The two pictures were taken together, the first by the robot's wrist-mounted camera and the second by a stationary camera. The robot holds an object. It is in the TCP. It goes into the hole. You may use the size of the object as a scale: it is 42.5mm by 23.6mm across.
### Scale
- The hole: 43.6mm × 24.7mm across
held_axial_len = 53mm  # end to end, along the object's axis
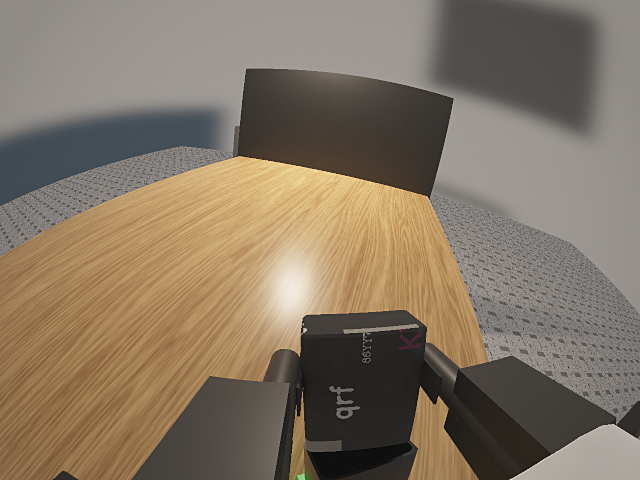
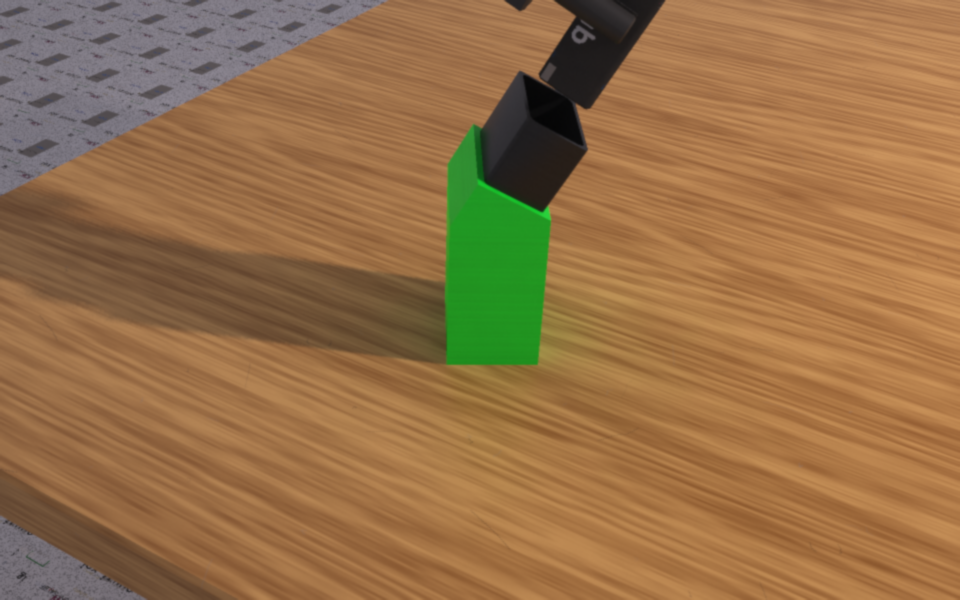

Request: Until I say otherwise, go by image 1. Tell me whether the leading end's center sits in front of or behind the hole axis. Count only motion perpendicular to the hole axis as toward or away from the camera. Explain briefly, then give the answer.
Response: Image 1: leading end at (356, 432), hole at (360, 448)
Image 2: leading end at (569, 81), hole at (552, 109)
Let g be the gap along the axis, d the offset away from image 1's camera, and s the offset to the right in image 1
s ≈ -2.9 mm
In image 1 it looks 7.4 mm out along the axis: 0.69 g + 0.72 d + 0.01 s = 7.4
In image 2 it looks 12.5 mm out along the axis: 0.95 g - 0.06 d - 0.3 s = 12.5
Solving: g = 12.2 mm, d = -1.3 mm
So: In front

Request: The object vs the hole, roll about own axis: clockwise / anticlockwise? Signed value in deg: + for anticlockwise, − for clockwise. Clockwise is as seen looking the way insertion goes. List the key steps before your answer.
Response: Across its leading end, its midline runs from (308, 434) to (401, 426)
Matched to the hole, that would run from (310, 443) to (396, 419)
So it's rolled about 17° clockwise
So: -17

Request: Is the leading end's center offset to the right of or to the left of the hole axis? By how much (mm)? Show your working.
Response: Leading end at (356, 432), hole at (360, 448)
Gap along the axis ≈ 12.1 mm
Pushed straight in, it lands at (354, 450)
Its miss has a component of 6.4 px to the left
Scale that way ≈ 2.21 px/mm
Offset = 6.4 / 2.21 = 2.9 mm
So: Left, 2.9 mm
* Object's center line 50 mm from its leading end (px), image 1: (361, 330)
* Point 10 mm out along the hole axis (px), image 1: (362, 434)
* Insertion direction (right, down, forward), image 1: [0.00, 1.00, 0.00]
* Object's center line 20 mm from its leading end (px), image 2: (598, 38)
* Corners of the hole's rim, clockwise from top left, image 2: (522, 72), (571, 100), (584, 148), (530, 119)
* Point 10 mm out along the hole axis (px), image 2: (566, 88)
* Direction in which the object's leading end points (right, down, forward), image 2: [-0.51, 0.72, 0.46]
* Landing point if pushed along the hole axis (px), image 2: (552, 106)
